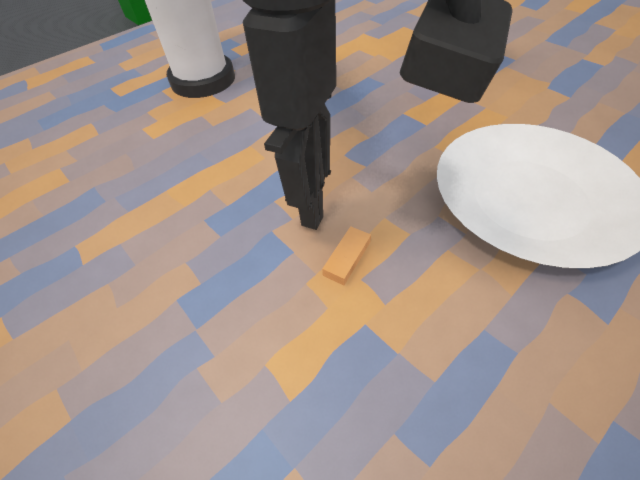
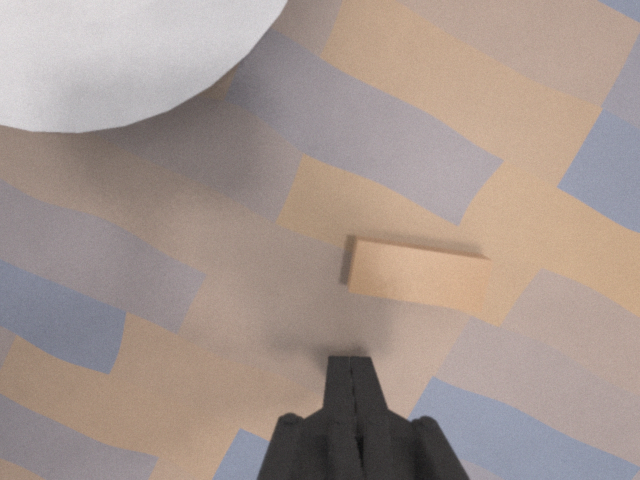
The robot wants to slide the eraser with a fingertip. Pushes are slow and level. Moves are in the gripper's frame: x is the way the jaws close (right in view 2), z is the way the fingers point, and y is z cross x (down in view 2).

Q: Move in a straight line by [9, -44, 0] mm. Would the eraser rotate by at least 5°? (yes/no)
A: yes

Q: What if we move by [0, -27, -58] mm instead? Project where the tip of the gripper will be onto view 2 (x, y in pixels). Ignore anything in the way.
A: [363, 391]
